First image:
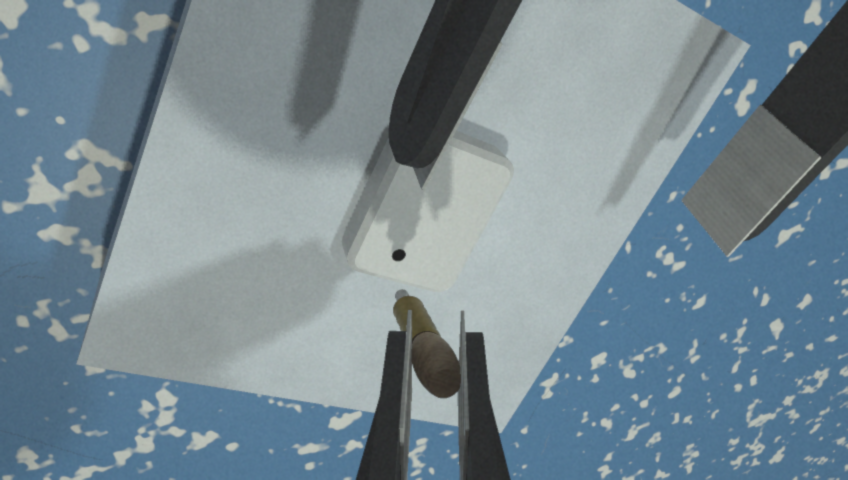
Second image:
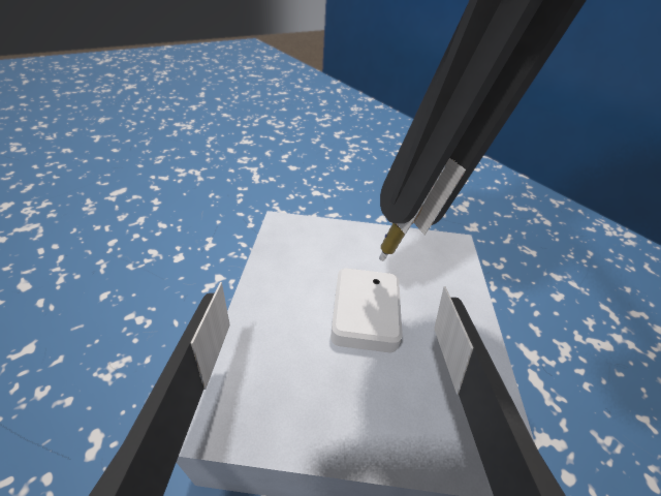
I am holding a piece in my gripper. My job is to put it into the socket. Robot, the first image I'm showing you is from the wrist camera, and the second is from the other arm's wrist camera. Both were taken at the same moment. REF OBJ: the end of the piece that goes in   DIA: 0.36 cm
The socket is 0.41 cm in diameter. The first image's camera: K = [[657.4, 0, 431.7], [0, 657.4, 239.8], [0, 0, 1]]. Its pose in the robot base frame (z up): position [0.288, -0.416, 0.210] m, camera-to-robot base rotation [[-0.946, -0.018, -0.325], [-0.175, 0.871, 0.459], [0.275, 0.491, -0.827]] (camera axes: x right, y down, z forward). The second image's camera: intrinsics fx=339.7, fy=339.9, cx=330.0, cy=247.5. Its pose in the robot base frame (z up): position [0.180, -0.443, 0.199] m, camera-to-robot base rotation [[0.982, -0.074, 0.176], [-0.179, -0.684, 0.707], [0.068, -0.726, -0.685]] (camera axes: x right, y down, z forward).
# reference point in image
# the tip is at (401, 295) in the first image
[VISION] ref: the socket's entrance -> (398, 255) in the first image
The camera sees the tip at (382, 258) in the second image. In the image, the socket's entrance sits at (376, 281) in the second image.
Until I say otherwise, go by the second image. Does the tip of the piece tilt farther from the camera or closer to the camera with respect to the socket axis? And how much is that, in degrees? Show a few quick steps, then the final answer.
Tip at (382, 258)
20 mm back along its center line: (394, 236)
If it were straight, that would be at (388, 229)
The difference has a component of 4.0 px closer to the camera
At about 1.29 px/mm, that's 4.0 / 1.29 = 3.1 mm
Its back end leans asin(3.1 / 20) = 9° that way, so its tip points farther from the camera
So: farther, 9°

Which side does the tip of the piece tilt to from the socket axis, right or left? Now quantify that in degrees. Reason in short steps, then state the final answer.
Tip at (382, 258)
20 mm back along its center line: (394, 236)
If it were straight, that would be at (388, 229)
The difference has a component of 7.1 px right
At about 2.07 px/mm, that's 7.1 / 2.07 = 3.4 mm
Its back end leans asin(3.4 / 20) = 10° that way, so its tip points left
So: left, 10°

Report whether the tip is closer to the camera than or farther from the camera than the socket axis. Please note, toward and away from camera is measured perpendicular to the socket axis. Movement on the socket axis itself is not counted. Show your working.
The second image: tip at (382, 258), socket at (376, 281)
The first image: tip at (401, 295), socket at (398, 255)
Let g be the gap along the axis, d the offset away from the second image's camera, and s the offset to the right in the second image
s ≈ 0.1 mm
In the second image it looks 12.7 mm out along the axis: 0.68 g + 0.74 d = 12.7
In the first image it looks -3.7 mm across the axis (right is positive): -0.83 d - 0.56 s = -3.7
Solving: g = 13.9 mm, d = 4.4 mm
So: farther
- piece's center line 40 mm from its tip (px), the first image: (436, 366)
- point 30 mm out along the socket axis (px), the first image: (427, 318)
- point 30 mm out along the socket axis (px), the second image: (386, 241)
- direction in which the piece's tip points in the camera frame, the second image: [-0.19, 0.56, 0.80]
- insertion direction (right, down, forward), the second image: [-0.07, 0.73, 0.68]
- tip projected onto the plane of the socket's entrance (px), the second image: (377, 275)
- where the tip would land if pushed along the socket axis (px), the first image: (389, 267)

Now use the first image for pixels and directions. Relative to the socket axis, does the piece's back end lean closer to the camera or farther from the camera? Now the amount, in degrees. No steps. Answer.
closer, 13°

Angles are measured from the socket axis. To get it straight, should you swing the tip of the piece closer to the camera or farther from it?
closer
